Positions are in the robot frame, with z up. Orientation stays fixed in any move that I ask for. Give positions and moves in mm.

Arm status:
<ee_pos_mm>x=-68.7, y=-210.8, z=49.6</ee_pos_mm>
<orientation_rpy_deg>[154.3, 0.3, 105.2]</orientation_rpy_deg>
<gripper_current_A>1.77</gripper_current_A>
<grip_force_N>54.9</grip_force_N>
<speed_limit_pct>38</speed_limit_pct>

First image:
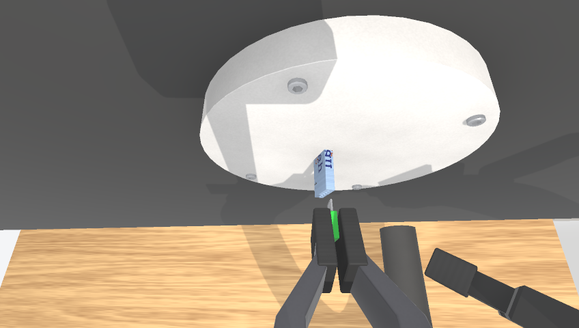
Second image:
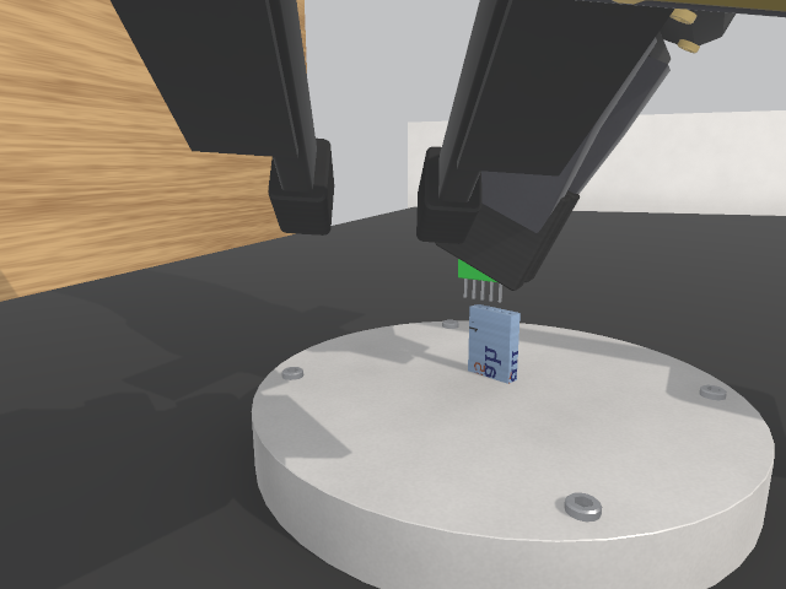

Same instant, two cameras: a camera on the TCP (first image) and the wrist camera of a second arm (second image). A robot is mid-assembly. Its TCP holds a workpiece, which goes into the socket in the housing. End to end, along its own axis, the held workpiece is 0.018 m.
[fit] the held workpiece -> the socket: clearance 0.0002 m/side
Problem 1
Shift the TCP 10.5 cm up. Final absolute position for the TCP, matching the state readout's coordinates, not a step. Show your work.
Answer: Now at x=-68.7, y=-210.8, z=49.6
Move by x=0.0, y=0.0, z=105.0
x: -68.7 + 0.0 = -68.7
y: -210.8 + 0.0 = -210.8
z: 49.6 + 105.0 = 154.6
=> x=-68.7, y=-210.8, z=154.6
